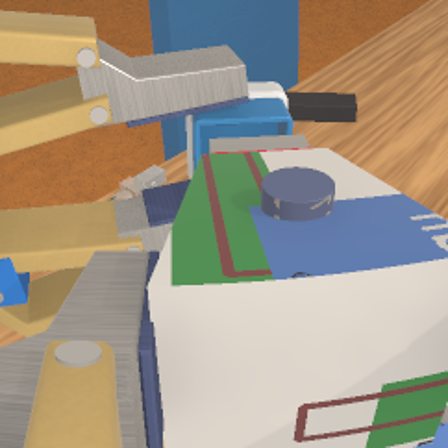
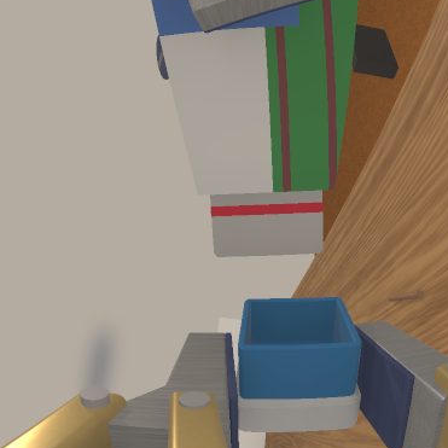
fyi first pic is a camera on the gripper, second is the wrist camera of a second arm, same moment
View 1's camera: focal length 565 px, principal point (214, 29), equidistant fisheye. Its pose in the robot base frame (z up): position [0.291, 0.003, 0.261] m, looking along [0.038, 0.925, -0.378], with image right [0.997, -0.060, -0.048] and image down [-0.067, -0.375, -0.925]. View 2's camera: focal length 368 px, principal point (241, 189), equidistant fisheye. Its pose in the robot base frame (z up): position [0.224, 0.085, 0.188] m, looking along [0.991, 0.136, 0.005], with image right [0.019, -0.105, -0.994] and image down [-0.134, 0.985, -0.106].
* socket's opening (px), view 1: (243, 163)
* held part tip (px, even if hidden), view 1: (255, 176)
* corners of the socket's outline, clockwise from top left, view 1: (200, 126), (287, 122), (283, 196), (201, 201)
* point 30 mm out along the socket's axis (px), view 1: (259, 227)
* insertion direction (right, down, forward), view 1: [-0.07, -0.25, 0.96]
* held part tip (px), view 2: (268, 242)
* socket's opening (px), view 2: (296, 319)
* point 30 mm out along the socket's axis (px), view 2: (298, 191)
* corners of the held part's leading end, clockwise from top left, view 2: (227, 233), (308, 230), (320, 253), (217, 257)
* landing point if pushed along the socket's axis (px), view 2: (268, 319)
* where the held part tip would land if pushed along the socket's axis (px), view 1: (245, 141)

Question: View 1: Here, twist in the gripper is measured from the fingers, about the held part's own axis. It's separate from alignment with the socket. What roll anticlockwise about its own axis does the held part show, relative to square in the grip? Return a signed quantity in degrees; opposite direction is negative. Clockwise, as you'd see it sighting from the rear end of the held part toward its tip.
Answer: 0

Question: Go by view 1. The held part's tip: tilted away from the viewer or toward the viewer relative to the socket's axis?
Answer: away

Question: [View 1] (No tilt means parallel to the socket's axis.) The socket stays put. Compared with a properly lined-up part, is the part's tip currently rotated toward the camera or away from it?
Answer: The tip is rotated 2° away from the camera.

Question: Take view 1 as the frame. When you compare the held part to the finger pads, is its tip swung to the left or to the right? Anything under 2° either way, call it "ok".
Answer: ok

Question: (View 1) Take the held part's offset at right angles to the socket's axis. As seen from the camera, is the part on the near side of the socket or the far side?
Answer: near

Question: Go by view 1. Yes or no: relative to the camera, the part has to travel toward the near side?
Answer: No

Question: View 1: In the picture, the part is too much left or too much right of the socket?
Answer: Too much right

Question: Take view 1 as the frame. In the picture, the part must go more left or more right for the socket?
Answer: More left

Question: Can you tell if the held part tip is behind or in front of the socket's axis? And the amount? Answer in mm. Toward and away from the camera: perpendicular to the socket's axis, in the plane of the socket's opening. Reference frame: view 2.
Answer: 0.1 mm behind

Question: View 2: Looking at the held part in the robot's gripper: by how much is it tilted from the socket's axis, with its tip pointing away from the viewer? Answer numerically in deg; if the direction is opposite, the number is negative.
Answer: 0

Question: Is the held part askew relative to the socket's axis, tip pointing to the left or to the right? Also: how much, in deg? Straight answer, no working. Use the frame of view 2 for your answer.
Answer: 2° right
